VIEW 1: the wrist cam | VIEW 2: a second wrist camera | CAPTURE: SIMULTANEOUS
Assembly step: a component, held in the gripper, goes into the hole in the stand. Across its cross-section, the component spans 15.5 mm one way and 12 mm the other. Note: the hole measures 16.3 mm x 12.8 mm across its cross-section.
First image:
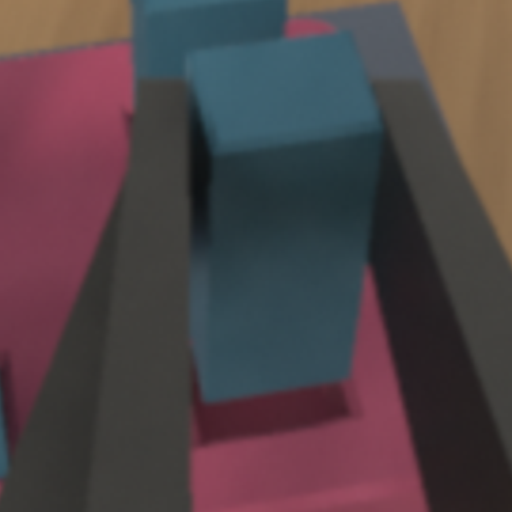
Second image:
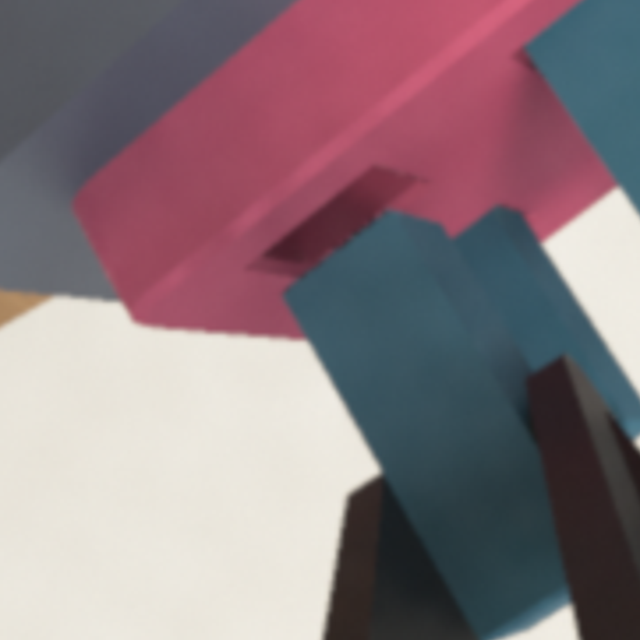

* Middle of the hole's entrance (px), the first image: (263, 370)
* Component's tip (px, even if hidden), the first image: (264, 344)
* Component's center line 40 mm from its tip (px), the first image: (283, 101)
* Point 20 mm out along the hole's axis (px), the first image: (270, 263)
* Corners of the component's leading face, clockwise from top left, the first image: (190, 312), (317, 292), (341, 377), (209, 399)
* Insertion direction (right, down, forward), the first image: [0.00, 0.72, 0.69]
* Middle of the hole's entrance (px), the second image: (342, 225)
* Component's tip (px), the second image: (359, 253)
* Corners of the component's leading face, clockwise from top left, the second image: (286, 287), (387, 209), (431, 220), (334, 294)
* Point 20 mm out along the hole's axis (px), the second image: (435, 380)
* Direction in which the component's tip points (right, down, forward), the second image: [-0.49, -0.81, 0.32]
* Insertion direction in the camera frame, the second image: [-0.49, -0.81, 0.32]
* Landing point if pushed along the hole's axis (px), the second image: (344, 228)
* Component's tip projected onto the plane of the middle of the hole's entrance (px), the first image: (263, 361)

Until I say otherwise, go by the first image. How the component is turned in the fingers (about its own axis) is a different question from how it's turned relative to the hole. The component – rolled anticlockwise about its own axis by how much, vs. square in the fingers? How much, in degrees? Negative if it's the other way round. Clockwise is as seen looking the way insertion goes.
+11

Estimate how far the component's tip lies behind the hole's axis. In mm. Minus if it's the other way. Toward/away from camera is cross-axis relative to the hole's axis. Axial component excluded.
+1.1

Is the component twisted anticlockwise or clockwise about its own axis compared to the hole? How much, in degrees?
0°

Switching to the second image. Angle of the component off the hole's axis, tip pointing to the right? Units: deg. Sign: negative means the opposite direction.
0
